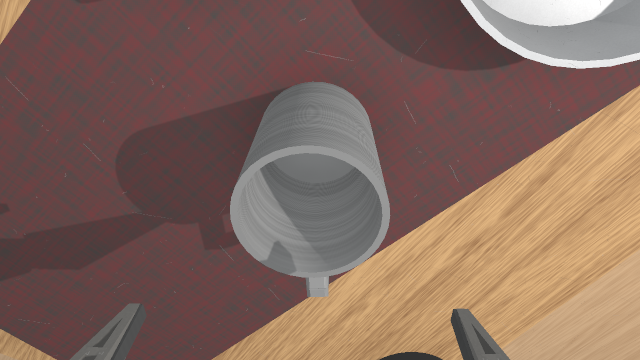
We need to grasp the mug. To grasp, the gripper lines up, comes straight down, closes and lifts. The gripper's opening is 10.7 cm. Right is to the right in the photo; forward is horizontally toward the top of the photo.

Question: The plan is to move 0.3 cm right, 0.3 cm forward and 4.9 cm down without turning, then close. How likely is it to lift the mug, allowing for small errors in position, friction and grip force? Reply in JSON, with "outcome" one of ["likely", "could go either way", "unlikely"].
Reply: {"outcome": "could go either way"}

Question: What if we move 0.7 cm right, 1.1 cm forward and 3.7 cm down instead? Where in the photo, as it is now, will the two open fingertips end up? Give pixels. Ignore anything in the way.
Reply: (192, 223) and (450, 226)

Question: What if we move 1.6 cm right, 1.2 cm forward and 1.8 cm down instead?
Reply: (200, 249) and (487, 253)
